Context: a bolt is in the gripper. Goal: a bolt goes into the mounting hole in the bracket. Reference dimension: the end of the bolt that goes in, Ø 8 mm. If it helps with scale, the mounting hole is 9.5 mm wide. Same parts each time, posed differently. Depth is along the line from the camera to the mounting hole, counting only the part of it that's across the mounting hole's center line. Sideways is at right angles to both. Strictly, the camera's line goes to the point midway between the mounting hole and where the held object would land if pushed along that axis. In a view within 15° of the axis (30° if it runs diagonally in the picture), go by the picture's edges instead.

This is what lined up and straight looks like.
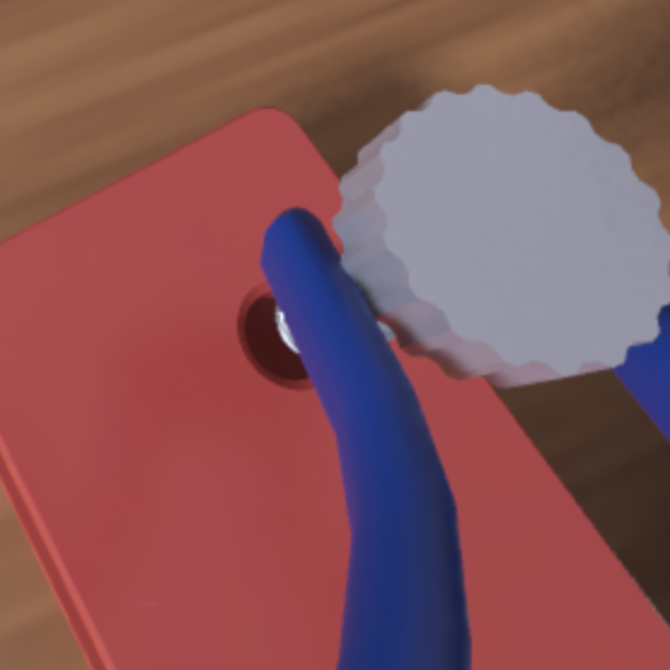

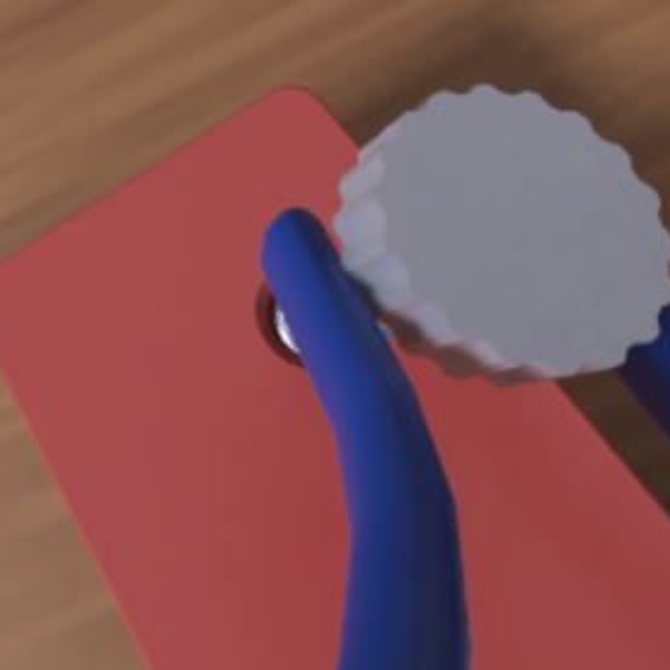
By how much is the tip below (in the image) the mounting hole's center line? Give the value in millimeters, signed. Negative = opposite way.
1.7

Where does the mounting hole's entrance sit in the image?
[311, 314]

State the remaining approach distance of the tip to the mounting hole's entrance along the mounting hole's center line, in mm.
Hard to tell when looking along the axis: roughly 0 to 12 mm. A side view would help.

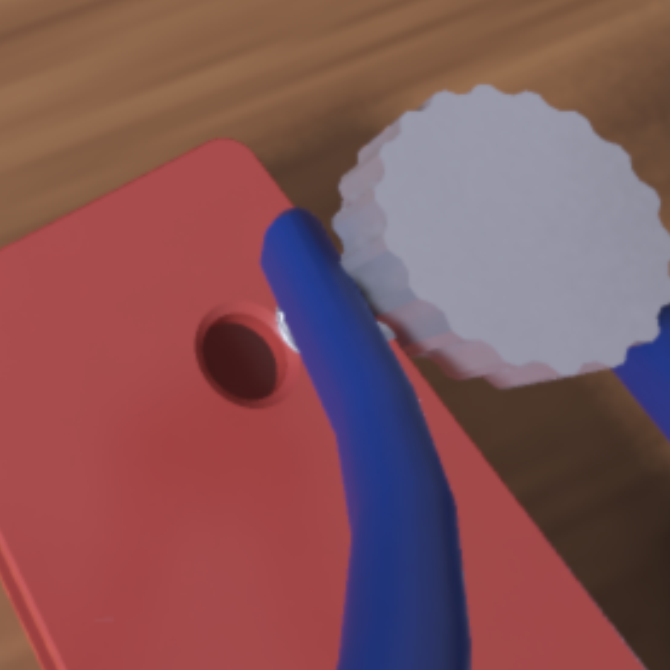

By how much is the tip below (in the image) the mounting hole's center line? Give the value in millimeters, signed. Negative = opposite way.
-0.4

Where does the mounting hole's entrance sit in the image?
[247, 353]

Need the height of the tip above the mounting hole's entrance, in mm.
11.5
